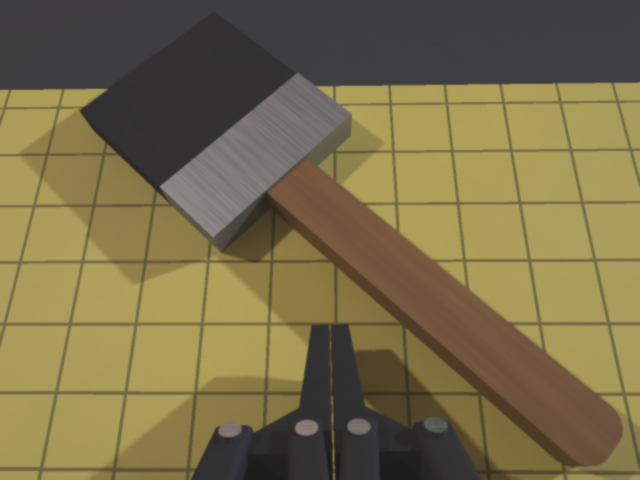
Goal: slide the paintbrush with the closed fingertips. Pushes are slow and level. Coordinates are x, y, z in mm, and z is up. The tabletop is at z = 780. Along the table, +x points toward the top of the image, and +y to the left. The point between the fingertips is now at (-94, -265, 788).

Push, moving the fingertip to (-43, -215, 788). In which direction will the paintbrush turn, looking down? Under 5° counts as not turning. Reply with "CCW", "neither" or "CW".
CW

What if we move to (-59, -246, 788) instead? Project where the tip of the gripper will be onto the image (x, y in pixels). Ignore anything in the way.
(267, 238)
